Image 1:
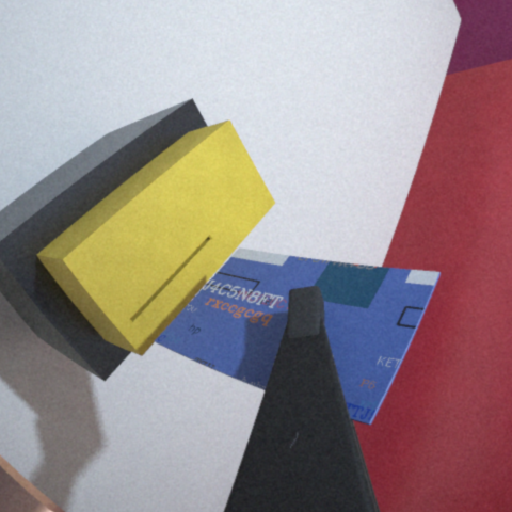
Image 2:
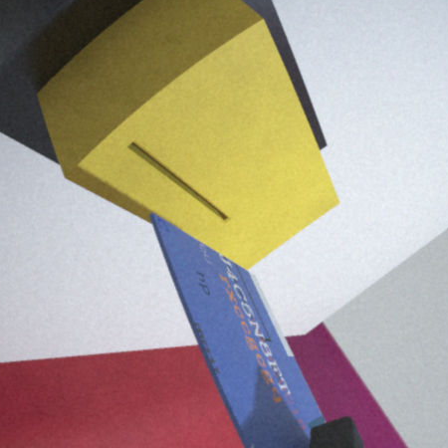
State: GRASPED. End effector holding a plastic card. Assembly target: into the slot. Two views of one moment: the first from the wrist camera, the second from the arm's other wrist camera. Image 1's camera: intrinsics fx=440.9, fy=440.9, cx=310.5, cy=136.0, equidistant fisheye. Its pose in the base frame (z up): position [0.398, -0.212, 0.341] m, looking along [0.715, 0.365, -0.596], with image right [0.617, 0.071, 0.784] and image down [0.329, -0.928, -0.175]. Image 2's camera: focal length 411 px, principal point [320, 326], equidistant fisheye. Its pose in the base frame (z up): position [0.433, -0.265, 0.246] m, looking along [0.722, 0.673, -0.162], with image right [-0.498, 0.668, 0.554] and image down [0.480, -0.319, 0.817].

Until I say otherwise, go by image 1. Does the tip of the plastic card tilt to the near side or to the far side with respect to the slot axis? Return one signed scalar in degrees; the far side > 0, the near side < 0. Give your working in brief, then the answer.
Tip at [199, 292]
50 mm back along its center line: [304, 320]
If it were straight, that would be at [298, 303]
The difference has a component of 7.5 px to the far side
At about 2.05 px/mm, that's 7.5 / 2.05 = 3.7 mm
Its tail end leans asin(3.7 / 50) = 4° that way, so its tip points to the near side
=> -4
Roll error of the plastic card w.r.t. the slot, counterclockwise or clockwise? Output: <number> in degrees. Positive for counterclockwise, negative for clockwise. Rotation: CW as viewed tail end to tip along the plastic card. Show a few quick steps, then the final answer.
Across its tip, its midline runs from [157, 339] to [237, 250]
Matched to the slot, that would run from [157, 339] to [237, 250]
So it's rolled about 0°
=> 0
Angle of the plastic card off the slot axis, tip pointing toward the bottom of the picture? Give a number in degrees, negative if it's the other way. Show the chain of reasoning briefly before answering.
Tip at [199, 292]
50 mm back along its center line: [304, 320]
If it were straight, that would be at [298, 303]
The difference has a component of 17.0 px toward the bottom of the picture
At about 3.14 px/mm, that's 17.0 / 3.14 = 5.4 mm
Its tail end leans asin(5.4 / 50) = 6° that way, so its tip points toward the top of the picture
=> -6
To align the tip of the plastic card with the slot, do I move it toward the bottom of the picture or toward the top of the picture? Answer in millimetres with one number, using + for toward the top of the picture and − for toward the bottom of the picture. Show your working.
Tip at [199, 292], slot at [173, 277]
Gap along the axis ≈ 22.8 mm
Pushed straight in, it lands at [167, 287]
Its miss has a component of 11.5 px toward the bottom of the picture
Scale that way ≈ 2.3 px/mm
Offset = 11.5 / 2.3 = 5.0 mm
=> 5.0
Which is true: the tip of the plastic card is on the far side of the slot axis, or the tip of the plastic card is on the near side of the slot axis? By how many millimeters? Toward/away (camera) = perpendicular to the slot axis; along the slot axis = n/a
2.6 mm to the near side
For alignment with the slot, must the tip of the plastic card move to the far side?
yes
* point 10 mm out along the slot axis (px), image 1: [186, 278]
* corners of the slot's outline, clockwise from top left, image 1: [208, 237], [210, 240], [134, 321], [132, 318]
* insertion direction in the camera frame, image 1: [-0.78, 0.17, 0.60]
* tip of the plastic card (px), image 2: [214, 251]
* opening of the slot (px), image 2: [188, 190]
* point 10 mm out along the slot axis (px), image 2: [204, 216]
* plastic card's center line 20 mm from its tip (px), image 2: [247, 325]
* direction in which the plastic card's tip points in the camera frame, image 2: [-0.44, -0.88, 0.18]
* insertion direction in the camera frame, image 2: [-0.55, -0.82, 0.16]
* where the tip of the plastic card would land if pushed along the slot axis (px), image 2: [174, 186]
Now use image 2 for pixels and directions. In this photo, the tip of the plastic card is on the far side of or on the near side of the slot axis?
near side
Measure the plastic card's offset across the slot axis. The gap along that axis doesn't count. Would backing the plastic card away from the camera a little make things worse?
No
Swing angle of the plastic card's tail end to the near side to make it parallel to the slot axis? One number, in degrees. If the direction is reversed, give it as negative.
0
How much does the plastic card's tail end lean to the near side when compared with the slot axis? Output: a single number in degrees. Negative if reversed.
0
